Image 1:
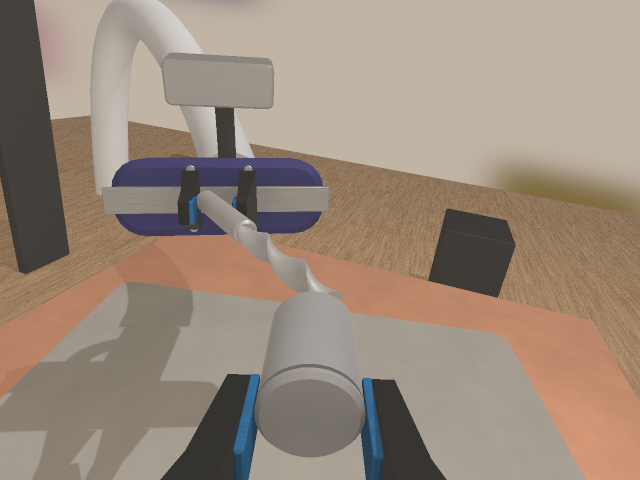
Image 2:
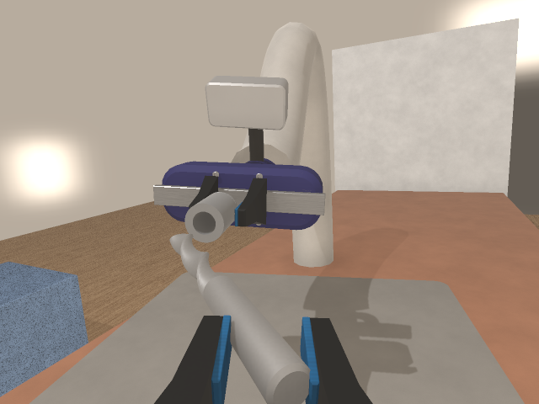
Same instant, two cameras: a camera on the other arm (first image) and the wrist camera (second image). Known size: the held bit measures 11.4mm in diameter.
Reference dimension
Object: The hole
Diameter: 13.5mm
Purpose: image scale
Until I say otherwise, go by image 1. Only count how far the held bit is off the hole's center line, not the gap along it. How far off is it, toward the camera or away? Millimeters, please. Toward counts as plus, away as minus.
-2.7 mm

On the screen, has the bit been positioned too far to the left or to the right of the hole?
It has been positioned too far to the right.

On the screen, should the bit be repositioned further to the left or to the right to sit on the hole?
It should be repositioned further to the left.

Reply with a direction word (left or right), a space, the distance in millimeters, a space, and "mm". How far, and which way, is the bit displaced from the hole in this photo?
right 5.0 mm

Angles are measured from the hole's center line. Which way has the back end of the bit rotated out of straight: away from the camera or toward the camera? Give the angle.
Toward the camera, 3.9°

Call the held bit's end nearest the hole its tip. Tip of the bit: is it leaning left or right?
Right.

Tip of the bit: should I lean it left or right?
Left.

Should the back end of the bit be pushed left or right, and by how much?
Right, 34.7°
